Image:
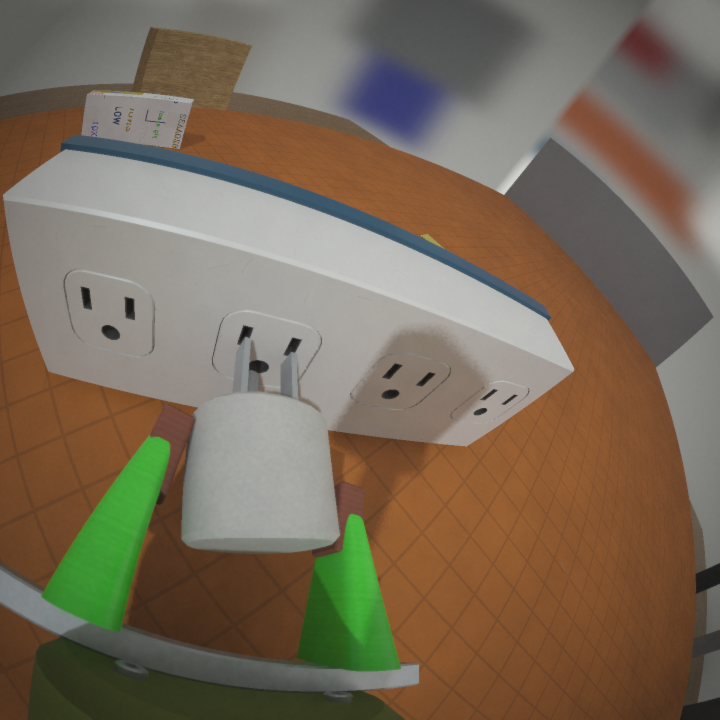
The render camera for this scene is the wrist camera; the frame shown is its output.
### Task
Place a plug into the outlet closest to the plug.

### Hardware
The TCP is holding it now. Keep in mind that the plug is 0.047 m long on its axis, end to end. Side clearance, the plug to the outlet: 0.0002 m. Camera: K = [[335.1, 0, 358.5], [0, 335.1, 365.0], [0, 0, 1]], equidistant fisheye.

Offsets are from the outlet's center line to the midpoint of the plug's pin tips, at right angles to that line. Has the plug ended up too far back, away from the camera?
Yes
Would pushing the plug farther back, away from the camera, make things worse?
Yes
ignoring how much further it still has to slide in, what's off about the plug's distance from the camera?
it's too far
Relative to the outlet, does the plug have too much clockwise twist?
Yes.
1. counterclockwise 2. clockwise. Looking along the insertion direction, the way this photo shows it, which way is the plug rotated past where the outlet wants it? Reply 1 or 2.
2
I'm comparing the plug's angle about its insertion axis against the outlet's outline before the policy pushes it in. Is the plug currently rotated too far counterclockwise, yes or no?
No.
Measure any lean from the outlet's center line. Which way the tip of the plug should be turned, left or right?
It should be turned to the right.
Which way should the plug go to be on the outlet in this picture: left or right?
right
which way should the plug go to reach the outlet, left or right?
right
